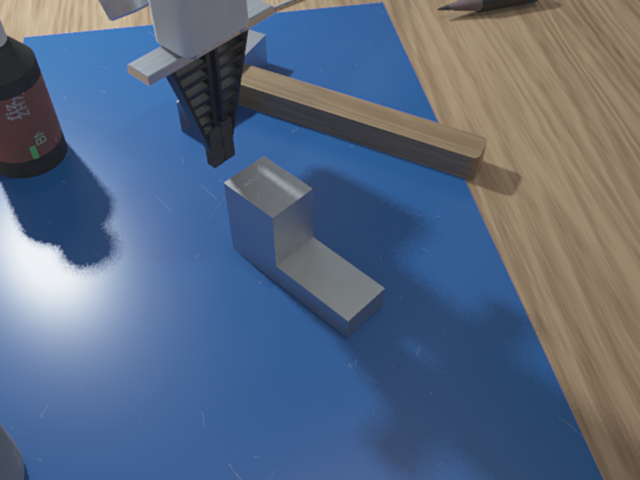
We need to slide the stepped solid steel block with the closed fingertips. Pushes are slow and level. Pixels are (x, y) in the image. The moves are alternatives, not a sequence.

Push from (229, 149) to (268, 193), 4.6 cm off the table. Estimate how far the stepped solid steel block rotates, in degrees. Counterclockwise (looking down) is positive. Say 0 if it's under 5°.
0

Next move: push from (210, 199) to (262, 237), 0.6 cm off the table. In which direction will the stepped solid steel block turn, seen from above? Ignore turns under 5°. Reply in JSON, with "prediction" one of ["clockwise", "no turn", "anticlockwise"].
{"prediction": "no turn"}

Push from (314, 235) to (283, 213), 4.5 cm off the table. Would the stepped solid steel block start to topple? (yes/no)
no

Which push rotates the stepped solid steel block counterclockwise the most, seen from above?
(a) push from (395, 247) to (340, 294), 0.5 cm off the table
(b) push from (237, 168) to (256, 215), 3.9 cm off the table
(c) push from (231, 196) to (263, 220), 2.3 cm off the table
(b)
